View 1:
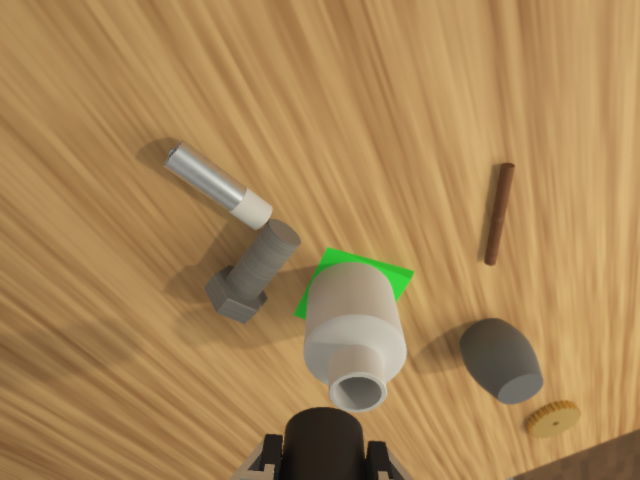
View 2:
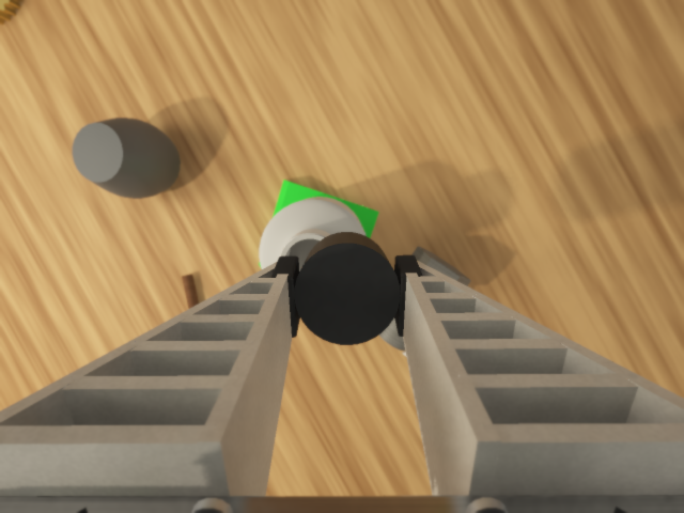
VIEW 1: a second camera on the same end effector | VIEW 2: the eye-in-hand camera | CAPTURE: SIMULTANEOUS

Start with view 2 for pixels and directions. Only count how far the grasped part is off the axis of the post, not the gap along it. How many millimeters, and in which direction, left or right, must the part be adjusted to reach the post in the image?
14.4 mm, left
